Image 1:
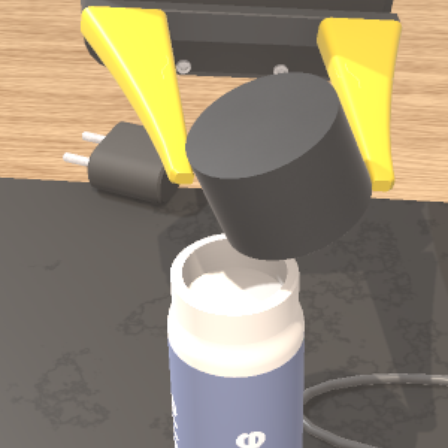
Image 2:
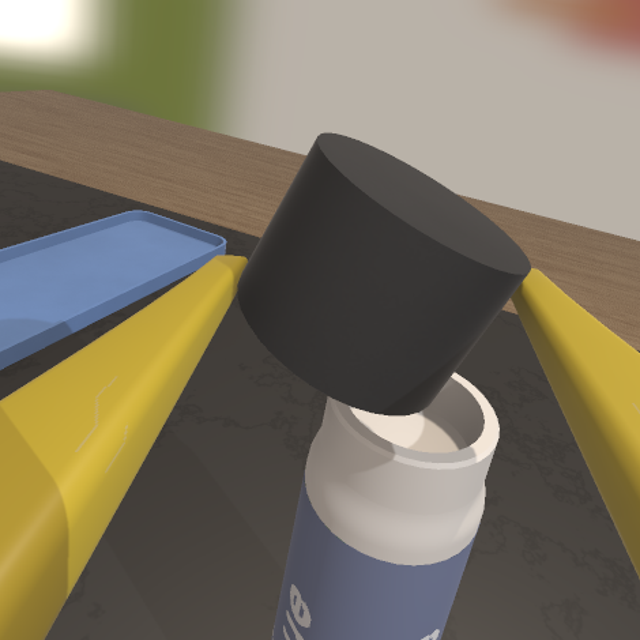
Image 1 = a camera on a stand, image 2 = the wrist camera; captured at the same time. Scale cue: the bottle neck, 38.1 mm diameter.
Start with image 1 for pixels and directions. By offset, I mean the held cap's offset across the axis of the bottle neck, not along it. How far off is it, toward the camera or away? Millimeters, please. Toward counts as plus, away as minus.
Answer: -8.5 mm
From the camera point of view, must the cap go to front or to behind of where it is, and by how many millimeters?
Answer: To front, 8.5 mm
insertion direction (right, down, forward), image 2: [-0.18, 0.93, 0.32]
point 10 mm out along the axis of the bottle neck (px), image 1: x=233, y=244
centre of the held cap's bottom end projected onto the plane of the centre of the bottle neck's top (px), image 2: x=325, y=401
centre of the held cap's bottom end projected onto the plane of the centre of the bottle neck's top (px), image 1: x=296, y=252
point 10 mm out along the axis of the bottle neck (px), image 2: x=424, y=362
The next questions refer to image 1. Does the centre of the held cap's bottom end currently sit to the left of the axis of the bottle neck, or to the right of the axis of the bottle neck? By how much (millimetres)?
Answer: right, 18.4 mm
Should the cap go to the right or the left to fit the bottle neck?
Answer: It should go to the left.
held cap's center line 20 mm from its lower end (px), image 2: x=392, y=249
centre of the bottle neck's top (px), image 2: x=414, y=401
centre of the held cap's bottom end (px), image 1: x=297, y=206
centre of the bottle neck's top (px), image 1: x=234, y=271
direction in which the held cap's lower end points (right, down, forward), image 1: [0.41, 0.71, 0.57]
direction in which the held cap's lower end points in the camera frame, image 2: [-0.50, 0.81, 0.30]
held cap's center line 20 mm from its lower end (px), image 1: x=274, y=155
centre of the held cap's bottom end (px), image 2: x=340, y=328
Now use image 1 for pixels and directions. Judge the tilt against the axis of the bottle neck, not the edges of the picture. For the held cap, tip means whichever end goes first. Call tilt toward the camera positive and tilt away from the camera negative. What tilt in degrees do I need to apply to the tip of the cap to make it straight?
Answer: +3°
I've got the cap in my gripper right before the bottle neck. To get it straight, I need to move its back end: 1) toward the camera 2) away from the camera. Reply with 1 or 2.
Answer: 2
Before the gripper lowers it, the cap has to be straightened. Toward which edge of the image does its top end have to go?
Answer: Right
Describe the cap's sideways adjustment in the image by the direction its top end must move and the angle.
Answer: Right, 19°
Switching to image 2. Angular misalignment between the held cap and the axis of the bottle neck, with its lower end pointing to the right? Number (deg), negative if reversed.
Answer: -19
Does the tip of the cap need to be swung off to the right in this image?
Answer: Yes.
